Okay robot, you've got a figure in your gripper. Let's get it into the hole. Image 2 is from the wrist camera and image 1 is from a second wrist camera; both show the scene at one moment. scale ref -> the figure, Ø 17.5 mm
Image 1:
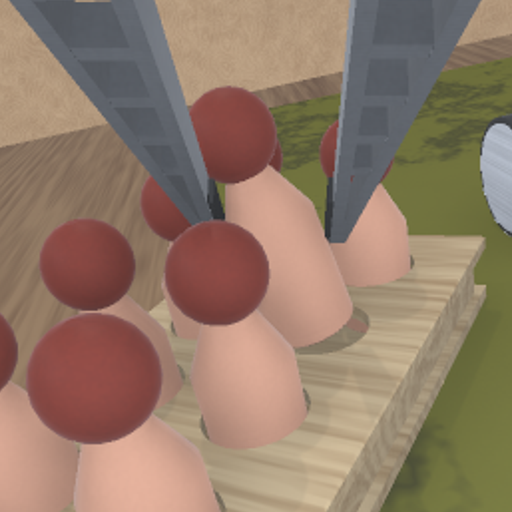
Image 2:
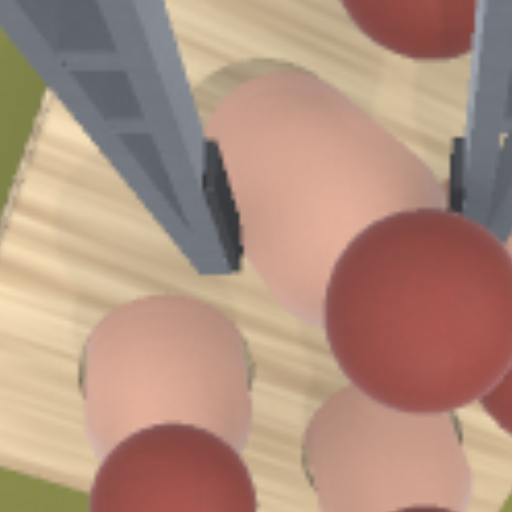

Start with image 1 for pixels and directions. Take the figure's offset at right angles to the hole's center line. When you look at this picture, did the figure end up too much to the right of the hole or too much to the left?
left

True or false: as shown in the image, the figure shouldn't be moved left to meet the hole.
True

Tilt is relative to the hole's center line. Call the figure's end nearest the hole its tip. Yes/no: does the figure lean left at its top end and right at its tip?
yes
